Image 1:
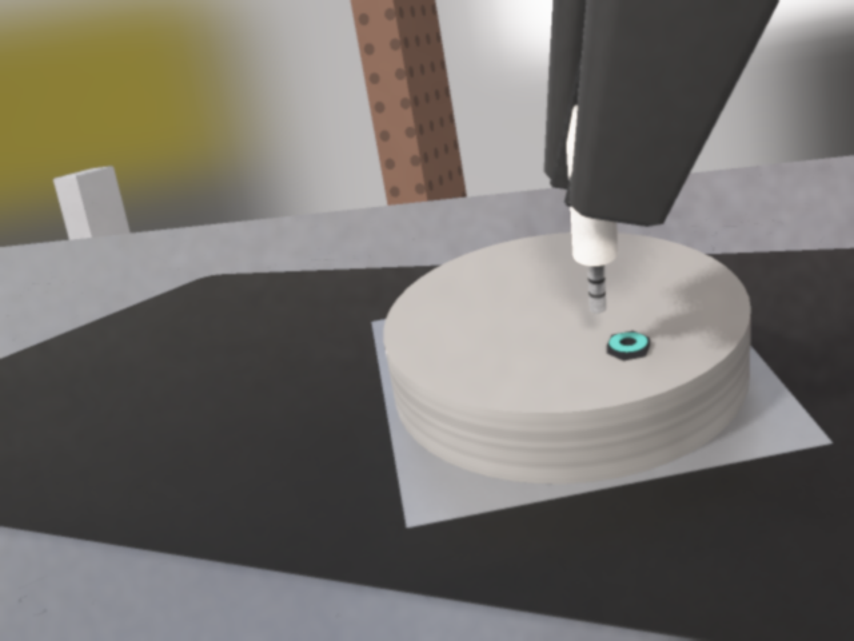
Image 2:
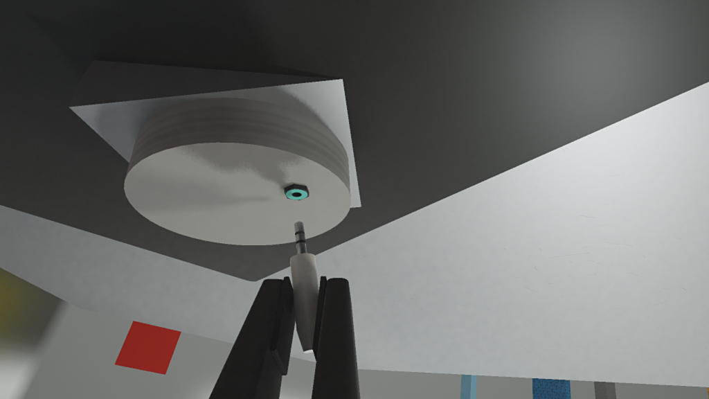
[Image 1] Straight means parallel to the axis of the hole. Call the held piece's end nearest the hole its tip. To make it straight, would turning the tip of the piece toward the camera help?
Yes
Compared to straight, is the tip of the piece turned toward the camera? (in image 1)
No
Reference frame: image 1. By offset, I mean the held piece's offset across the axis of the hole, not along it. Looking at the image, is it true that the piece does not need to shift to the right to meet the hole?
No
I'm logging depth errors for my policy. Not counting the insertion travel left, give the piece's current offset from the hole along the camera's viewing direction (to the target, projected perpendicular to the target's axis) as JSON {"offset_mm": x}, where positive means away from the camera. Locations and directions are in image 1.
{"offset_mm": -1.2}
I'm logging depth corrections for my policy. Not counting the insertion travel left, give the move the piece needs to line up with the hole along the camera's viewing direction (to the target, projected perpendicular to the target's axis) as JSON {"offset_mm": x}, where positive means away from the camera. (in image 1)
{"offset_mm": 1.2}
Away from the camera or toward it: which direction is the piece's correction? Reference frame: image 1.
Away from the camera.
